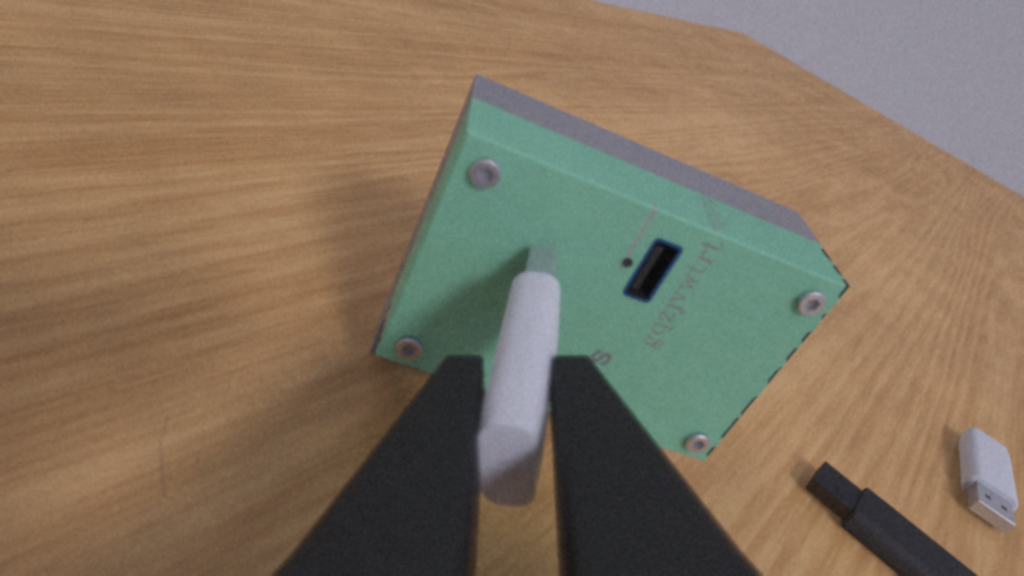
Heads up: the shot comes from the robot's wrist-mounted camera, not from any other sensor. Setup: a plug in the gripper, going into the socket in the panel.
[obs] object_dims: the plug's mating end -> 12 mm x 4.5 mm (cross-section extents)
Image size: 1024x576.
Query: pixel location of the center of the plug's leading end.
[542, 273]
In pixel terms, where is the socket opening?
[652, 271]
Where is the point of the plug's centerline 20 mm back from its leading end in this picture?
[530, 339]
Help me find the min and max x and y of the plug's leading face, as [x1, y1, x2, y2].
[530, 244, 555, 301]
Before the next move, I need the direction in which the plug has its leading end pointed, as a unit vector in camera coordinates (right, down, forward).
[0.12, -0.56, 0.82]
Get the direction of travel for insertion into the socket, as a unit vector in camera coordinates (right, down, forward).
[0.00, -0.57, 0.82]
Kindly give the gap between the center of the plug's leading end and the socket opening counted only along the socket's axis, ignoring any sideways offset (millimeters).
2
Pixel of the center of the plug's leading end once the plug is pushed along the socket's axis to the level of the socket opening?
[542, 268]
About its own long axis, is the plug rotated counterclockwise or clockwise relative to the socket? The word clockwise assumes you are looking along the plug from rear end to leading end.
Counterclockwise
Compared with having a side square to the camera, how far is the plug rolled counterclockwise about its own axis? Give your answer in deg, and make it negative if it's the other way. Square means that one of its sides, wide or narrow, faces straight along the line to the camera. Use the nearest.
7
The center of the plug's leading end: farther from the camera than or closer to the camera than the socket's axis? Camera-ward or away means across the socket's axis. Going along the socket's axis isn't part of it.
Closer
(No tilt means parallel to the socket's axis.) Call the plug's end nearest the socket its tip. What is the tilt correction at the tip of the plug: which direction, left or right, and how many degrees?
Left, 7°
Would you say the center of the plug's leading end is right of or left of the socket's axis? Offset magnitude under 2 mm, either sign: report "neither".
Left
